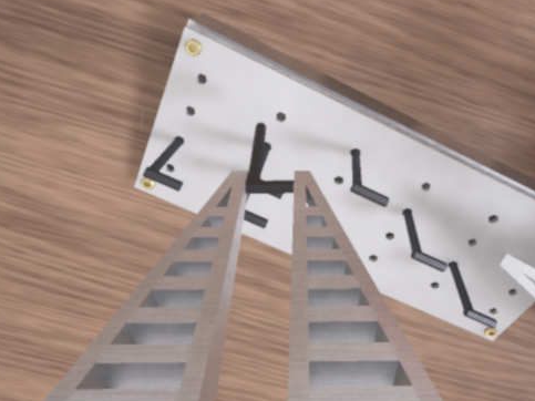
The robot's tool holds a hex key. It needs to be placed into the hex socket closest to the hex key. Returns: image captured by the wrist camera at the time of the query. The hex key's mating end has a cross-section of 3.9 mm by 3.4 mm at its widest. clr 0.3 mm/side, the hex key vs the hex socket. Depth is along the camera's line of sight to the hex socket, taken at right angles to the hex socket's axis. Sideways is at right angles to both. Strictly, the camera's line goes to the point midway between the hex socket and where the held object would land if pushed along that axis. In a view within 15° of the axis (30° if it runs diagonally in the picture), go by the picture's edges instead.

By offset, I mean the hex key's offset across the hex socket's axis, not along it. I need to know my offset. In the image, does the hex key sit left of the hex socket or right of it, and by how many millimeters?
Left of it, 5.4 mm

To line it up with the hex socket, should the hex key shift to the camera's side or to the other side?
the other side

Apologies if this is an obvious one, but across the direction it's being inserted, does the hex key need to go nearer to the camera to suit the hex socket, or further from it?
further

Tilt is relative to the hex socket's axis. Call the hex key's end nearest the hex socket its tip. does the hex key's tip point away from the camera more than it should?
no

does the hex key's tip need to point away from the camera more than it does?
yes

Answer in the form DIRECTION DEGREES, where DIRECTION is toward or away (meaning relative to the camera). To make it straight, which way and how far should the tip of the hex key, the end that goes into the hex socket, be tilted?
away 6

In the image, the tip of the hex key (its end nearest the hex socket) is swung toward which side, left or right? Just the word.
left
